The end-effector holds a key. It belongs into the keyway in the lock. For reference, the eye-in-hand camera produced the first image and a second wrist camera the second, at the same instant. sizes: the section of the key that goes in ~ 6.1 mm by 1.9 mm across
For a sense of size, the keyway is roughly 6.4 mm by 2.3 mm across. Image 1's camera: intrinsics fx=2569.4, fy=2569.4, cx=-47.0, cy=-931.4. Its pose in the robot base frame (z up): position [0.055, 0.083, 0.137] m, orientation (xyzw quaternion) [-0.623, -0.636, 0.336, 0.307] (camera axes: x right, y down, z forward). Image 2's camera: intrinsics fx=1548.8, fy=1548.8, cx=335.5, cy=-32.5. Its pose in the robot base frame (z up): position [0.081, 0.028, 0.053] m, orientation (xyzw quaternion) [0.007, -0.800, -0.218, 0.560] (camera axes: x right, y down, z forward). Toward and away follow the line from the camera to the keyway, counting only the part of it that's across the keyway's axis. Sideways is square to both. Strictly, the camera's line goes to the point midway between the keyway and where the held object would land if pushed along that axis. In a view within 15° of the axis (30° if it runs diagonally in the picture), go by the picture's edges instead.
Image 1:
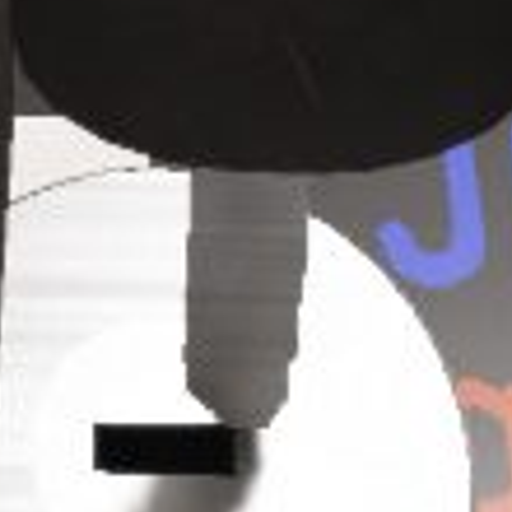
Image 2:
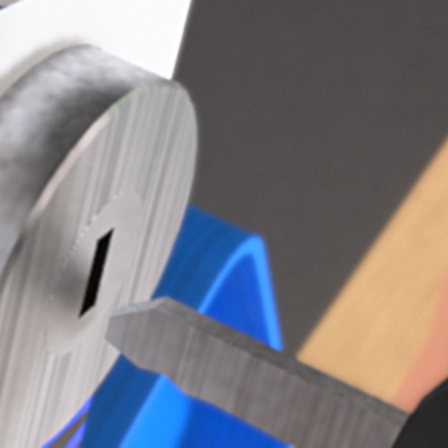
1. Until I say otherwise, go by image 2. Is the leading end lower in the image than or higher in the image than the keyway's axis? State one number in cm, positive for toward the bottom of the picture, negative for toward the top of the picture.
0.24
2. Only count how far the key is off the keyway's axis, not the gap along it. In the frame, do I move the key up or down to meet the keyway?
up
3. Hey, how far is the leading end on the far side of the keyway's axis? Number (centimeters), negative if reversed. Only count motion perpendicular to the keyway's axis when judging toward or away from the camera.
0.32
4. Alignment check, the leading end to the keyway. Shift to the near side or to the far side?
near side
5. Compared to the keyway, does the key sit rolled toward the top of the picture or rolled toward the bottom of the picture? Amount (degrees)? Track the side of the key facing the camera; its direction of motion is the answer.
up, 2°
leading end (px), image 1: [248, 406]
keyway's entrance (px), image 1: [164, 449]
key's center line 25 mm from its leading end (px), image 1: [270, 86]
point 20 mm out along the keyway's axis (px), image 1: [173, 208]
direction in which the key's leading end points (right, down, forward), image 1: [0.03, 0.81, 0.58]
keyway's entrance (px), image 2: [95, 272]
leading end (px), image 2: [113, 321]
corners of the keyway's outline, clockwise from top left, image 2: [96, 239], [113, 226], [94, 304], [77, 319]
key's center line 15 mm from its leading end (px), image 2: [306, 415]
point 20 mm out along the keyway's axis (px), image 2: [358, 400]
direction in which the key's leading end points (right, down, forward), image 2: [-0.89, -0.35, 0.27]
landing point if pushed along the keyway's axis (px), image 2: [93, 311]
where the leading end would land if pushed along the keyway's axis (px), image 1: [246, 425]
